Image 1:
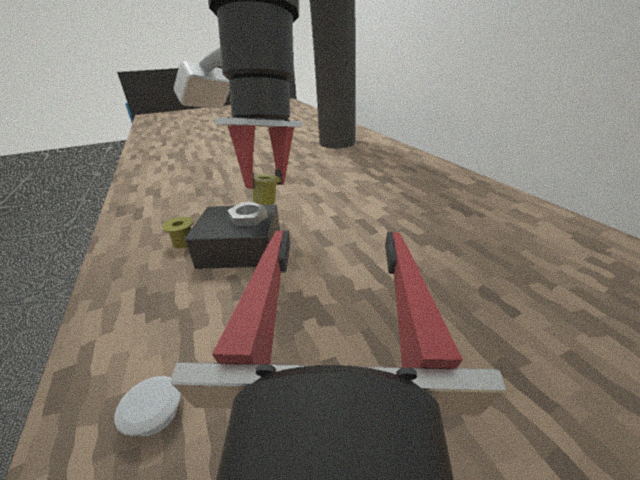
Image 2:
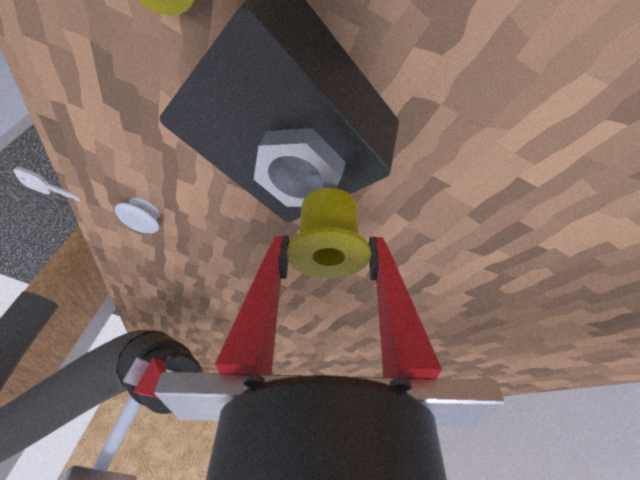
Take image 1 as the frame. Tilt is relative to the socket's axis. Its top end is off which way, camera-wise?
Away from the camera.
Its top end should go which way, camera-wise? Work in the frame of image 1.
Toward the camera.
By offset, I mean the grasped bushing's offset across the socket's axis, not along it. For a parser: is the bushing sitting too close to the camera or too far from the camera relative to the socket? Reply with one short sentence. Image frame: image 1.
It is too far from the camera.
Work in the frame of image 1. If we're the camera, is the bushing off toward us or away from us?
away from us
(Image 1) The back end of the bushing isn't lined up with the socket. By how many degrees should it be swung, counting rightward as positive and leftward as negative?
-10°
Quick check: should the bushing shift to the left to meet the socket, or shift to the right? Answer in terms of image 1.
It should shift to the left.
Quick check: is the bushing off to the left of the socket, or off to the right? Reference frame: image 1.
It's off to the right.
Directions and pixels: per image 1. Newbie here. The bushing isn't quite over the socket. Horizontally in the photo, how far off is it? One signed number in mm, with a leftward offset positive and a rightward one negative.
-18.2 mm
